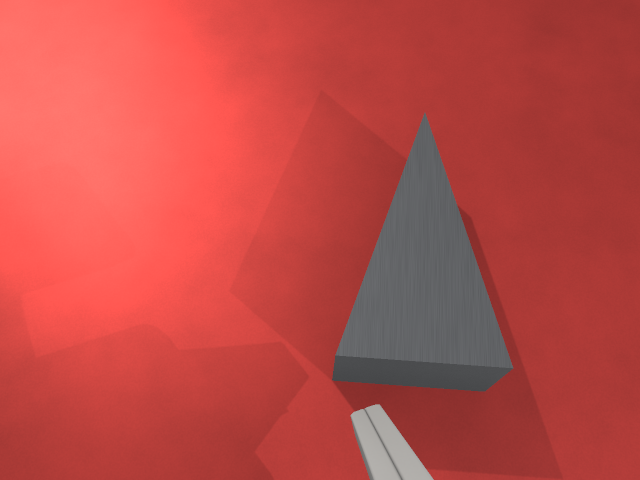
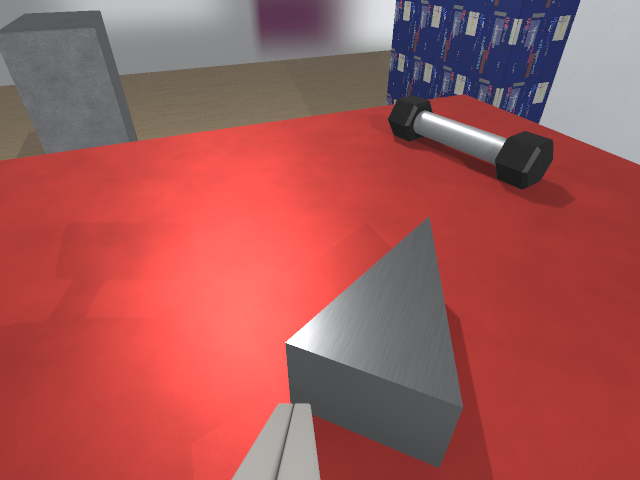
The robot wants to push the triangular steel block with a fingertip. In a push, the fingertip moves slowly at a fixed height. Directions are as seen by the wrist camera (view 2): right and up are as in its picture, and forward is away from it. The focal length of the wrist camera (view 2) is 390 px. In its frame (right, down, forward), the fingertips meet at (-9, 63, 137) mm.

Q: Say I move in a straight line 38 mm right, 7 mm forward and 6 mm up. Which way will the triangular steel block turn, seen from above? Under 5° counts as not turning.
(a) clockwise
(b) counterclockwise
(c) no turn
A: b

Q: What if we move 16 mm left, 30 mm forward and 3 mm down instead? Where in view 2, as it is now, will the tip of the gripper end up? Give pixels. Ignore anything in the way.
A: (262, 393)

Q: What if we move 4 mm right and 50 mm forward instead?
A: (310, 370)

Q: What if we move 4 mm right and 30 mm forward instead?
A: (308, 385)

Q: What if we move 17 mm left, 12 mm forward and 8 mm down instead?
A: (252, 424)

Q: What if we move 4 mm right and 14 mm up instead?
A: (305, 378)

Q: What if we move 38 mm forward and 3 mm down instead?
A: (299, 387)

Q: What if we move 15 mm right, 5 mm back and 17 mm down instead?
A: (337, 475)
